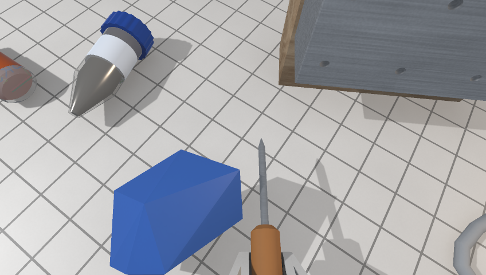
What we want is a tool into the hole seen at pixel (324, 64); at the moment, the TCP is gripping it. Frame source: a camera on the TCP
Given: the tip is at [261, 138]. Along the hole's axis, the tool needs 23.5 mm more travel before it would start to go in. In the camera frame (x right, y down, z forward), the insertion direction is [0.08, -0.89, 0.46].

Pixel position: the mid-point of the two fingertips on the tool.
[265, 257]

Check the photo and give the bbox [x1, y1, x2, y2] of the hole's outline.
[319, 60, 329, 67]

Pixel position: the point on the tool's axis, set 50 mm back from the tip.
[266, 258]

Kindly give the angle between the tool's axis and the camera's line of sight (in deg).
57°

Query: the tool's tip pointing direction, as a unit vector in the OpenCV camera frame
[0.00, -0.84, 0.55]

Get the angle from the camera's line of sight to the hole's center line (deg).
49°

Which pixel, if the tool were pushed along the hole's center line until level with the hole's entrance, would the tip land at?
[263, 95]

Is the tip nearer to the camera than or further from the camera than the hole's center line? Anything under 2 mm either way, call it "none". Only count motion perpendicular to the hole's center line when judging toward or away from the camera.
Further

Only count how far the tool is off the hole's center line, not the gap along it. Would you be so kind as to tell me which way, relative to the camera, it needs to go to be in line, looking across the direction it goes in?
Toward the camera

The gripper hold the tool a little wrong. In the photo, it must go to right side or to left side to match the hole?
Right side

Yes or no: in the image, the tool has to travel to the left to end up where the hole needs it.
No

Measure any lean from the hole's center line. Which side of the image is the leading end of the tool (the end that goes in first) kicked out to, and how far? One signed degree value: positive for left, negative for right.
5°

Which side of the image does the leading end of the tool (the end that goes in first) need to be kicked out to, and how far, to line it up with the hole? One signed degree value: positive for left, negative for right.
-5°

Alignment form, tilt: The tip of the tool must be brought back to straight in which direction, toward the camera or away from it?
The tip must be brought back 5° toward the camera.

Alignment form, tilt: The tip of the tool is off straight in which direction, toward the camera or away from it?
The tip is off straight by 5° away from the camera.
